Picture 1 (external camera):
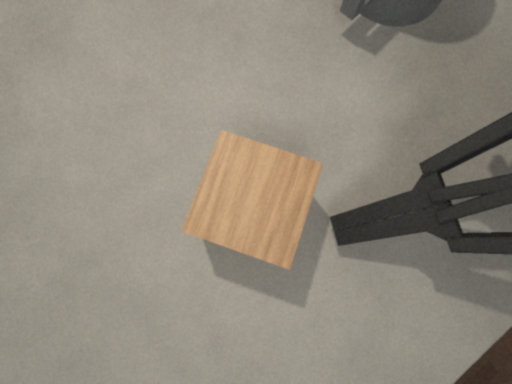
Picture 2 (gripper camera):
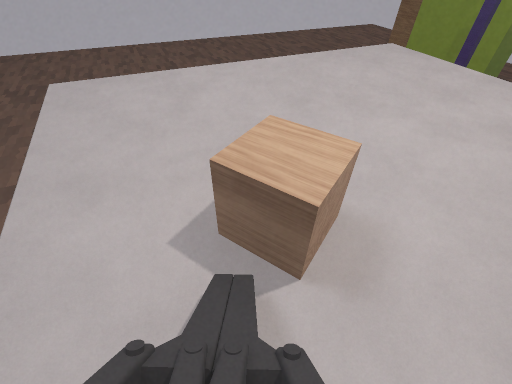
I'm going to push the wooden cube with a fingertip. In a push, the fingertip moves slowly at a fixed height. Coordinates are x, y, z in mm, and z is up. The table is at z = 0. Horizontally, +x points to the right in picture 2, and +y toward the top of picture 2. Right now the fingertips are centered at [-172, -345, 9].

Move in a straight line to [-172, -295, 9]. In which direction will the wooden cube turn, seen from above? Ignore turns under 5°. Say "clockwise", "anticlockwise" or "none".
clockwise
